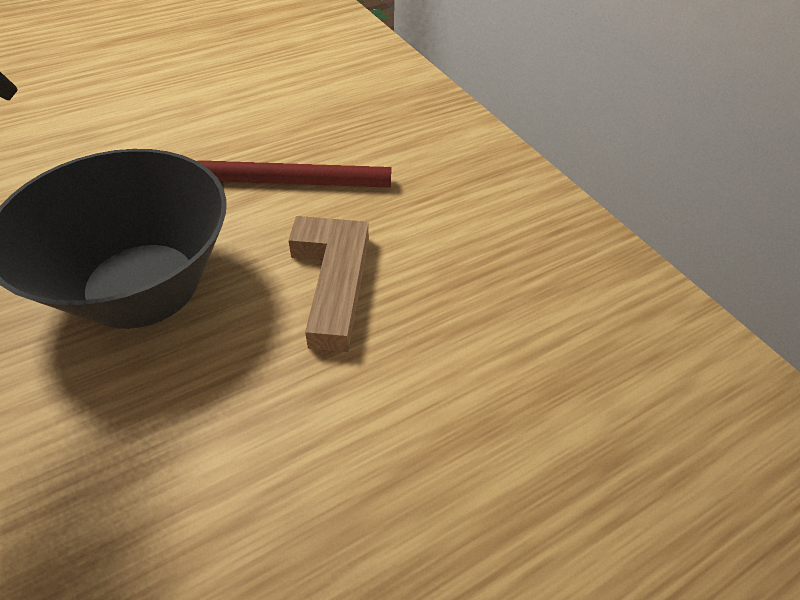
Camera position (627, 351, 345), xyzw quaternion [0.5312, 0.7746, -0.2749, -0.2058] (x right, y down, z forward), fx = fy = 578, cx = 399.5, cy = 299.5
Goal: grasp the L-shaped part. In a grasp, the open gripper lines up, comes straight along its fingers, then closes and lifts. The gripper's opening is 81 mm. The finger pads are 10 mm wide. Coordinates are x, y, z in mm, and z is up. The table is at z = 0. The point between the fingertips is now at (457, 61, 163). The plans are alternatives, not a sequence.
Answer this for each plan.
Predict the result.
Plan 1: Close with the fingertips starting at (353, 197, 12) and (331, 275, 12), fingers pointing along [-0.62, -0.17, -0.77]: A finger hits the L-shaped part on the way in.
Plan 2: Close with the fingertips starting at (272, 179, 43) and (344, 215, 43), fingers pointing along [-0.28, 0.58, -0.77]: The fingers miss it, and close on air.
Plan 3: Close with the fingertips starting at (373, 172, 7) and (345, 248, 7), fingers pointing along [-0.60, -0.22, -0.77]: It's held firmly, and lifts cleanly.
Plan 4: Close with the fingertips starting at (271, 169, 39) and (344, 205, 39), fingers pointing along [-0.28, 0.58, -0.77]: The fingers miss it, and close on air.
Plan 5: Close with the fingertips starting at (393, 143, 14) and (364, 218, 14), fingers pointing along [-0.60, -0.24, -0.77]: A finger hits the L-shaped part on the way in.
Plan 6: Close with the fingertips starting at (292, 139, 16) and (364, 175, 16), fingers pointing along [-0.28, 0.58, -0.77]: A finger hits the bowl on the way in.
